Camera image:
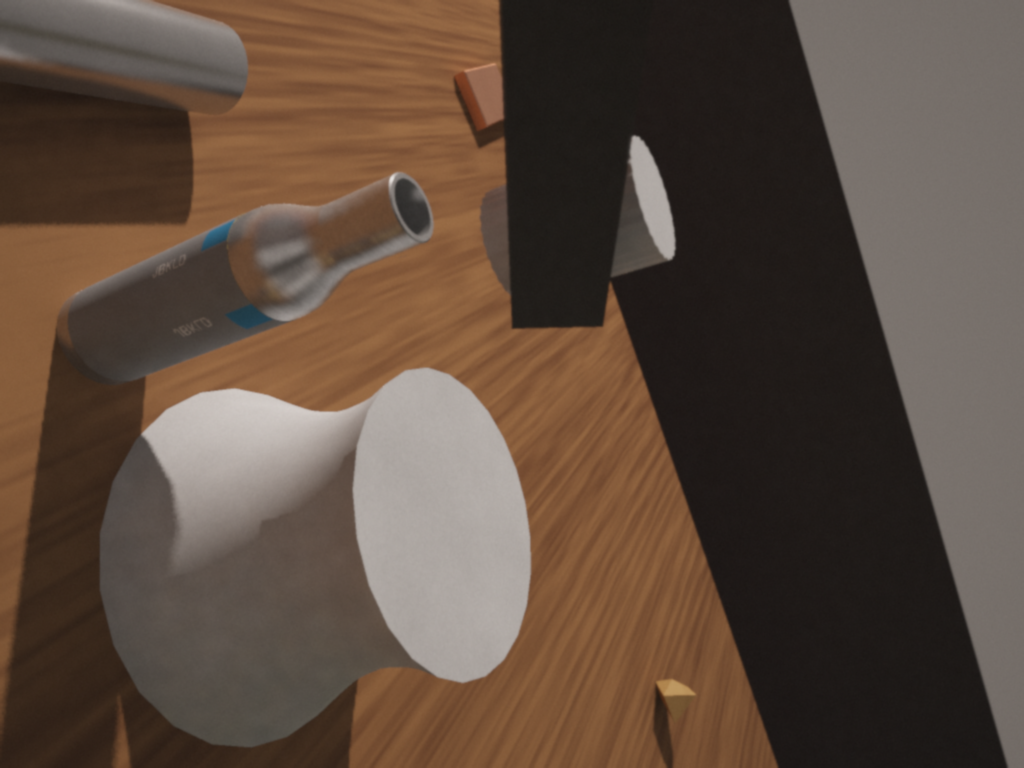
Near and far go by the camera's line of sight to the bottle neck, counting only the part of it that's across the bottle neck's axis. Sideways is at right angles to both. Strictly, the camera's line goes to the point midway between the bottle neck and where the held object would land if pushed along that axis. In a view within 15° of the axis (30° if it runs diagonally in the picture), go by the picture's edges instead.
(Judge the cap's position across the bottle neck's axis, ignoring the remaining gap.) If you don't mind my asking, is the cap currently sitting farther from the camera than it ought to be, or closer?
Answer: closer
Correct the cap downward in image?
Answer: No
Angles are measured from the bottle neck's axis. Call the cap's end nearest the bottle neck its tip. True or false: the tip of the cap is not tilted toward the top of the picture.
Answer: False
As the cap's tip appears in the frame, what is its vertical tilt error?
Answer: Tip tilted up
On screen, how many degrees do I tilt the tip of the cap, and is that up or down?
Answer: 2°, down
